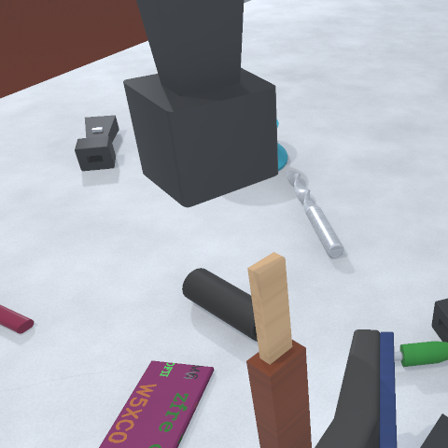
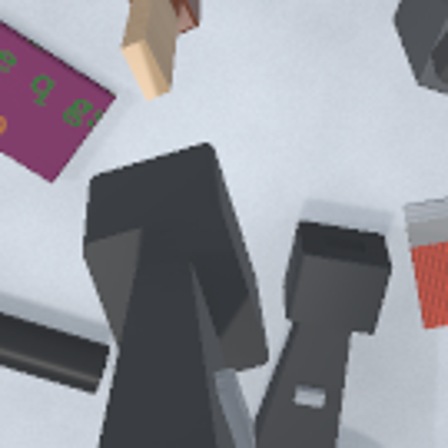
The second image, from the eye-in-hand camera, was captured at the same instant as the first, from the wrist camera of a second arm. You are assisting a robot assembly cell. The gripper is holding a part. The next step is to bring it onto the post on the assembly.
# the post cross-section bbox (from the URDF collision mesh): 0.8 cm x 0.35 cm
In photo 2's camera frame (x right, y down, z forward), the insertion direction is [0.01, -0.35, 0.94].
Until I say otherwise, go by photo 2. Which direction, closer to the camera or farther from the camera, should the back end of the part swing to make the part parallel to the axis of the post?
Farther
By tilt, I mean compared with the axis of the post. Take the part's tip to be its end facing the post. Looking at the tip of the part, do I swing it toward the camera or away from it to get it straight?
Toward
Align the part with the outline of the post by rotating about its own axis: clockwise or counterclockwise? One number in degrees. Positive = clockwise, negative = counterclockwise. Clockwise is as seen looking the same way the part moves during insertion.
-7.6
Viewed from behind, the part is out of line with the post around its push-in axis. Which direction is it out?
Clockwise
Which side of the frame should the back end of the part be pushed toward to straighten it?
Left
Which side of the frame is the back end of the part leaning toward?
Right
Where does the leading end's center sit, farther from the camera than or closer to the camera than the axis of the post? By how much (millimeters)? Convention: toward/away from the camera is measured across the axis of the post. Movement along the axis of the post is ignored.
Farther, 9 mm
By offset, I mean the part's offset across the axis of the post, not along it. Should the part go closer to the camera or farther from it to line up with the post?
Closer
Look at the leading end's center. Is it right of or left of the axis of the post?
Right
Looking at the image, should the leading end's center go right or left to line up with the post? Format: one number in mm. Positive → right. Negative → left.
-6
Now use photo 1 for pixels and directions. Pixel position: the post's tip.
(266, 262)
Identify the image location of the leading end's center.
(212, 174)
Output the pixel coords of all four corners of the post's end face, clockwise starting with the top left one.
(247, 268), (273, 251), (285, 257), (258, 274)
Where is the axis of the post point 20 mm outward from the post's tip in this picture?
(257, 180)
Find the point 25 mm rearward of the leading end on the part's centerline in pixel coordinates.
(194, 23)
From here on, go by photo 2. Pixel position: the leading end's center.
(174, 230)
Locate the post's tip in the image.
(145, 70)
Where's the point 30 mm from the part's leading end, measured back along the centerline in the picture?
(181, 386)
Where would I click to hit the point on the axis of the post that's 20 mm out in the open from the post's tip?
(135, 134)
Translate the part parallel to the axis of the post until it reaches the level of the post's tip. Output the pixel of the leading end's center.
(181, 136)
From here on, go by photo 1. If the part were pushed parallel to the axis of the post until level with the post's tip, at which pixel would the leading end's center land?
(231, 286)
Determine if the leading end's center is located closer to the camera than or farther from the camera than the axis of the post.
Closer
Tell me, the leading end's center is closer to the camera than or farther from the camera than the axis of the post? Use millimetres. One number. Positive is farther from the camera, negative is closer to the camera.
-7
